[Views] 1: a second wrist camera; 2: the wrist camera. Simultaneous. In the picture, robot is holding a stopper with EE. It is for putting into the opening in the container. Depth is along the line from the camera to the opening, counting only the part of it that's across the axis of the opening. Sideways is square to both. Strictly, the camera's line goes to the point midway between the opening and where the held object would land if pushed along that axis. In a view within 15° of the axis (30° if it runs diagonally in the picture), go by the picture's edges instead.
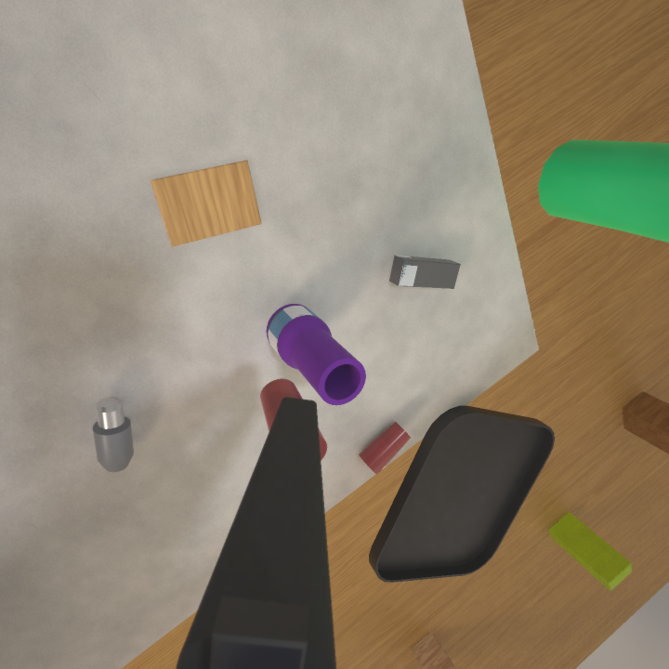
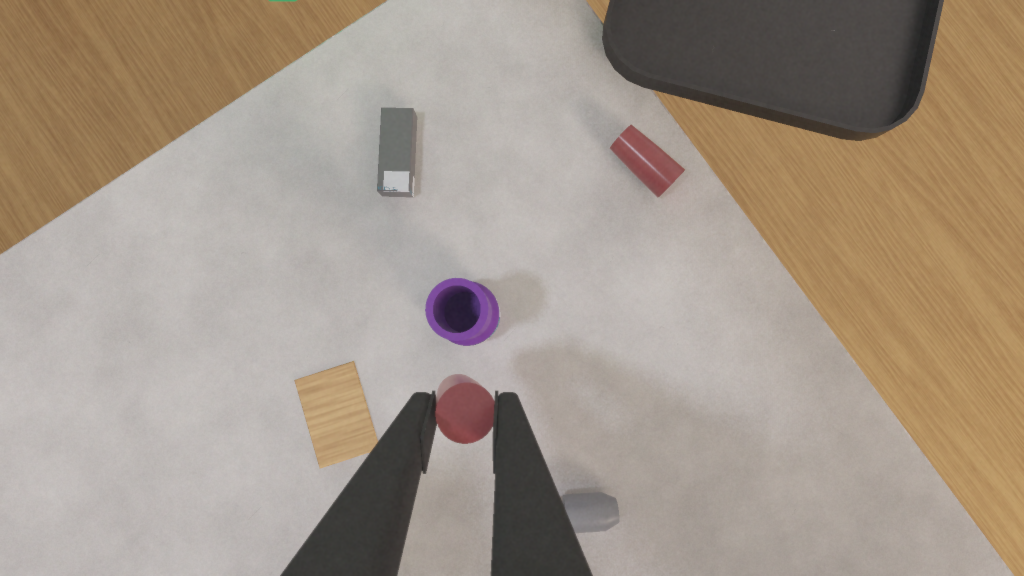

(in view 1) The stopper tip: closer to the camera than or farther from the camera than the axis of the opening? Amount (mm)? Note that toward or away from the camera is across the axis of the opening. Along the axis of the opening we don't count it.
21.5 mm closer
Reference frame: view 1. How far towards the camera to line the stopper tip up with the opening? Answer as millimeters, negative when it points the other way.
-21.5
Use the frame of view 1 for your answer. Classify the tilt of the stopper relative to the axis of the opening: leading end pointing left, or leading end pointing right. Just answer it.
right
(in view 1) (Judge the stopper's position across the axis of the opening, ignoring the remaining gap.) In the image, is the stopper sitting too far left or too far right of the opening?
Left
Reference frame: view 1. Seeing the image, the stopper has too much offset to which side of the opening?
The left
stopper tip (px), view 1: (278, 393)
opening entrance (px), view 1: (342, 382)
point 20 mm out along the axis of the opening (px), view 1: (362, 402)
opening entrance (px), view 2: (456, 309)
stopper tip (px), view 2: (457, 394)
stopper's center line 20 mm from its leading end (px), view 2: (461, 403)
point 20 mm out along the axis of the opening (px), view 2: (451, 306)
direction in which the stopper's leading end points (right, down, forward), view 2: [-0.17, 0.04, 0.98]
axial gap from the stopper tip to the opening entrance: 3.0 mm
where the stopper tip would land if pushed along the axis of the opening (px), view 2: (458, 393)
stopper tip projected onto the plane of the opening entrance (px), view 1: (276, 390)
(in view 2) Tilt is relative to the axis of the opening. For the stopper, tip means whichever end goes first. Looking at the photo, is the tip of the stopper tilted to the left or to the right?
To the left.
